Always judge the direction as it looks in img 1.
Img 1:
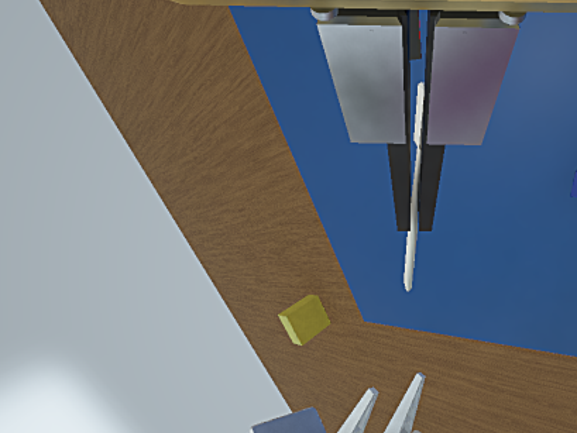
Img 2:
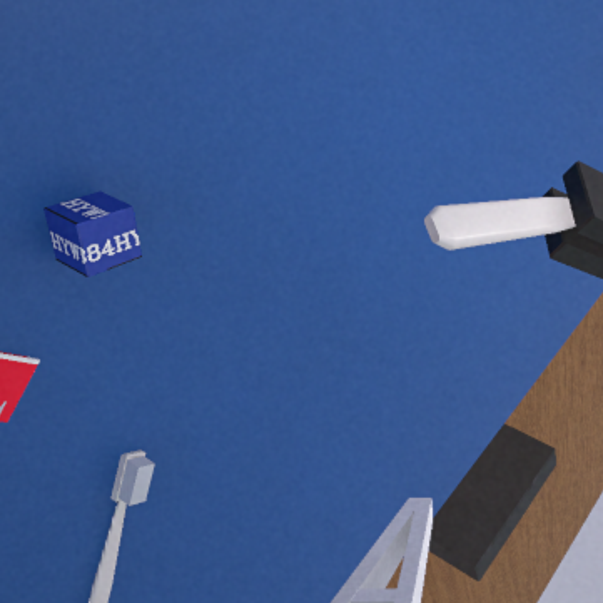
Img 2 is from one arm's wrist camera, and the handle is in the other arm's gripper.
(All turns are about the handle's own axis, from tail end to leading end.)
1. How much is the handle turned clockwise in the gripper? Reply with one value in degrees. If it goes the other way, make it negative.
-13

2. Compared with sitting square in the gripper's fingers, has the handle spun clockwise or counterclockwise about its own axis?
Counterclockwise
